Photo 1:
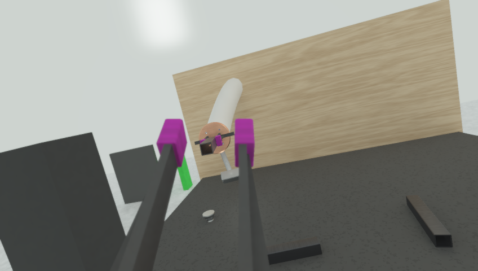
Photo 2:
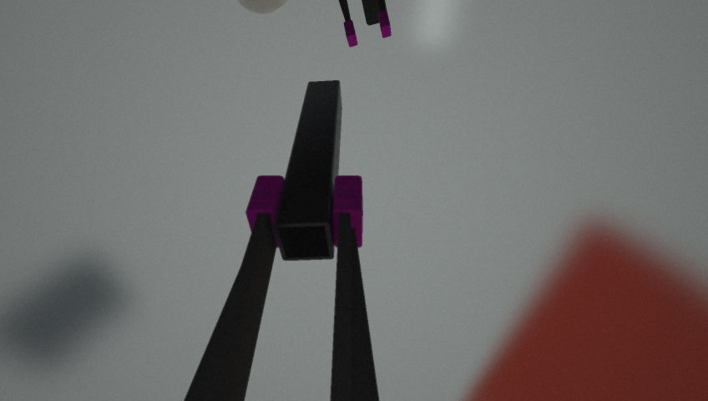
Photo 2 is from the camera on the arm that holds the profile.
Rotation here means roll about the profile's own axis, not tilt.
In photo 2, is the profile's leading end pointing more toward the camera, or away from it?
Away

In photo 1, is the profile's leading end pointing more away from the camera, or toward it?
Toward

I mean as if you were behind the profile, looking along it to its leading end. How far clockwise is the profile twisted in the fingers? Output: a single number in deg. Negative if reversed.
-3.2

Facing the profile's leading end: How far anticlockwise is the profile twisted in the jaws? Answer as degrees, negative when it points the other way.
-3.2
